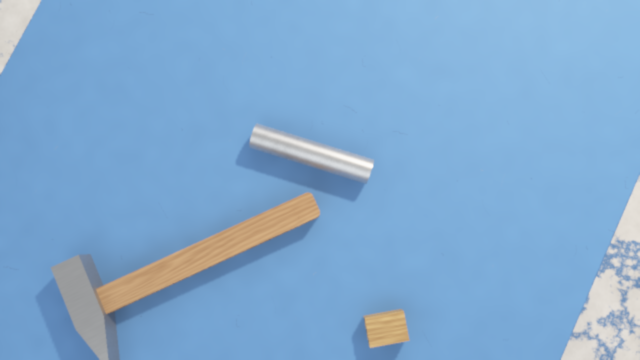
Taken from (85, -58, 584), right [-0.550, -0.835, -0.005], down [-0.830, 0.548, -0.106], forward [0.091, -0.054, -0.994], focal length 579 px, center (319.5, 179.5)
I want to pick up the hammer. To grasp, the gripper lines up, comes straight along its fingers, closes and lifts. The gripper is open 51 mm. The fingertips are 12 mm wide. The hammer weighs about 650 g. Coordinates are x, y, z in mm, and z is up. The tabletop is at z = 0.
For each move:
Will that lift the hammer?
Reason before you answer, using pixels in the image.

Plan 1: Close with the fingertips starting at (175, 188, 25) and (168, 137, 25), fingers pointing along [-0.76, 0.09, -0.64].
Open fingertips: (55, 304) and (104, 280)
Their height above the table: 25 mm
Way in: clear.
The fingers overlap it by 13 mm from their tips.
Width at the pads: 29 mm
Once gripped, the pads press on it head-on.
Weight: about 650 g
Center of mass: (103, 297)
The pads can hold that.
Answer: Yes.
